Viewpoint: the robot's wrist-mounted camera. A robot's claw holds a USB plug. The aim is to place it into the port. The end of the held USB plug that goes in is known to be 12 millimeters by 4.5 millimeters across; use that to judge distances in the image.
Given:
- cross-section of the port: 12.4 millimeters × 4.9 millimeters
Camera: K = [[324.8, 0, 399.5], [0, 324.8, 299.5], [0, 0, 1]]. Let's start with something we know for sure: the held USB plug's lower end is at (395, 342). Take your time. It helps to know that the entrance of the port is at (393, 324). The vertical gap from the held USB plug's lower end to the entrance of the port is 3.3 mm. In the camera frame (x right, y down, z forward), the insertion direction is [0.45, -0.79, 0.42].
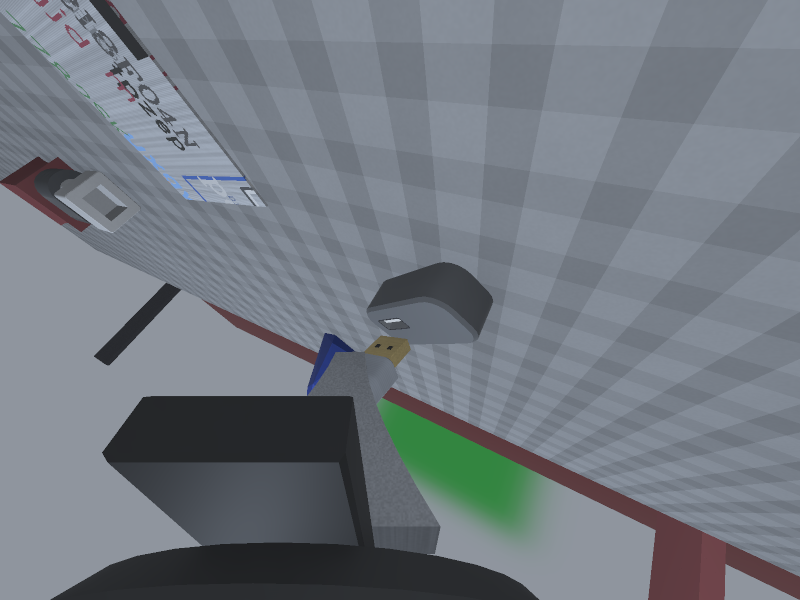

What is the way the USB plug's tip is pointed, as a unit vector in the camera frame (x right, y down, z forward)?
[0.55, -0.51, 0.66]
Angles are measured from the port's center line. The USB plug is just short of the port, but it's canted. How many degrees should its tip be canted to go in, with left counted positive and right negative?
+12.5°
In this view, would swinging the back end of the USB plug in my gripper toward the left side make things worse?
Yes
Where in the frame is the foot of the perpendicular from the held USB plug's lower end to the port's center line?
(388, 332)
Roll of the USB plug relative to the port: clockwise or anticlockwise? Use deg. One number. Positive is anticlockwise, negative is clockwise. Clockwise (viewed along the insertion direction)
-18.2
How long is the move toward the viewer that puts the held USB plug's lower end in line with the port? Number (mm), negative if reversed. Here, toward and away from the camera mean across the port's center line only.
5.2
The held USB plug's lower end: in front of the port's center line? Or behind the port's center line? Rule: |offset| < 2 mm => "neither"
behind
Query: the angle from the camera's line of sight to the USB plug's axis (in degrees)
54.5°
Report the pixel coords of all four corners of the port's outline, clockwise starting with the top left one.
(378, 321), (398, 318), (409, 327), (388, 329)
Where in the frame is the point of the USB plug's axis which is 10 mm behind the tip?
(378, 360)
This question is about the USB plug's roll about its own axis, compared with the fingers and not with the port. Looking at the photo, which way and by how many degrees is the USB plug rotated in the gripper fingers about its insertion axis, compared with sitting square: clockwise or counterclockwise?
counterclockwise, 21.0°
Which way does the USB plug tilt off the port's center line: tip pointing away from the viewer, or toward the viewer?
away
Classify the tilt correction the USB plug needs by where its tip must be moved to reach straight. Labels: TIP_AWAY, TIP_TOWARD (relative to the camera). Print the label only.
TIP_TOWARD
